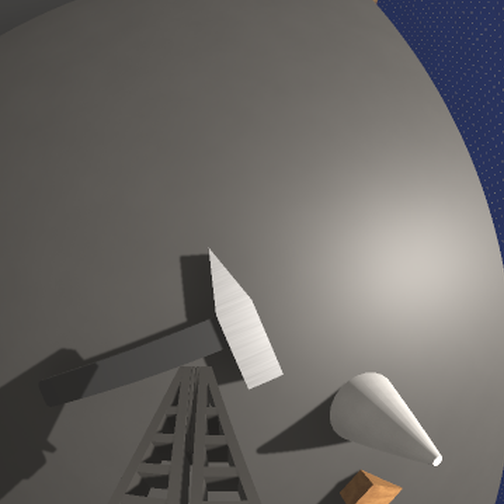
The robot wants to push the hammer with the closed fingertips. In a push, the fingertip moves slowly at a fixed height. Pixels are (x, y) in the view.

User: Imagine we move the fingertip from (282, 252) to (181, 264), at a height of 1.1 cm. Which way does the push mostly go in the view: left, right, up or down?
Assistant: left

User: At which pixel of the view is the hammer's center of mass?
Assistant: (230, 332)

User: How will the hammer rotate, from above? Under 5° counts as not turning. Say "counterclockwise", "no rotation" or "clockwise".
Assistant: counterclockwise
